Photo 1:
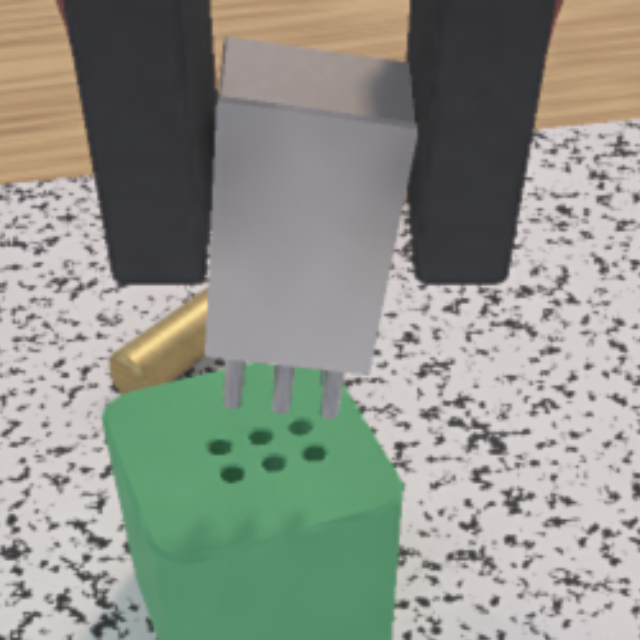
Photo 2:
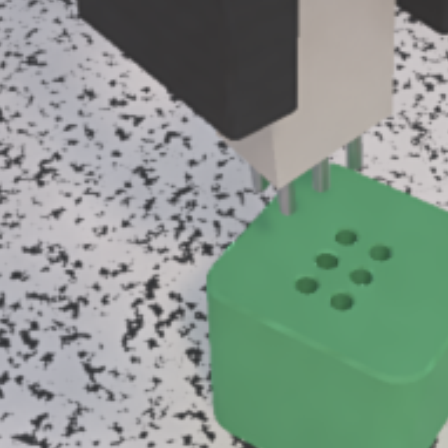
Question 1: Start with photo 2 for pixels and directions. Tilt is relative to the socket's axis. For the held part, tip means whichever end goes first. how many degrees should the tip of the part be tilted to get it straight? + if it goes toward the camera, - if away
+5.6°
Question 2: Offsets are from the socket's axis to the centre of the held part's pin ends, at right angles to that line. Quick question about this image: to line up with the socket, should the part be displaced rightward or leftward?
It should be displaced rightward.
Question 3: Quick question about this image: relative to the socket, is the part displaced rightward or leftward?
It's displaced leftward.
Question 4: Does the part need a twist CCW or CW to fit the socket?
It needs a 19.9° twist CCW.
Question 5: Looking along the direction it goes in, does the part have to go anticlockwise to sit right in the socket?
Yes
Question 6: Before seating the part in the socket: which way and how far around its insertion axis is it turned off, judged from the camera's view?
clockwise 19.9°
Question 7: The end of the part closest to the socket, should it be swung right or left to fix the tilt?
It should be swung left.
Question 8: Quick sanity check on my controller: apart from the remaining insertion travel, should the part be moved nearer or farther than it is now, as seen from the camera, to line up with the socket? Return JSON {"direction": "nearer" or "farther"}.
{"direction": "nearer"}
